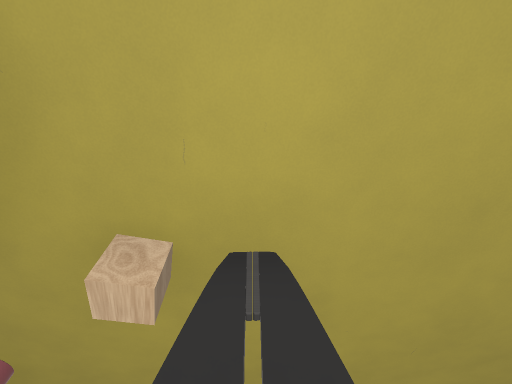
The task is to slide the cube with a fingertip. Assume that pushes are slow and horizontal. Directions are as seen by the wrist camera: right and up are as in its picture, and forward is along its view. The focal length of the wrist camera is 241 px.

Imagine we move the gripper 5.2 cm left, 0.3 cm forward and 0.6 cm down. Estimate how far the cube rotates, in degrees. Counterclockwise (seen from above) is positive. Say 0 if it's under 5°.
58

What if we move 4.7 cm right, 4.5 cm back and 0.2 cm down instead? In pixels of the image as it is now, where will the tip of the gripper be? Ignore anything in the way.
(433, 309)
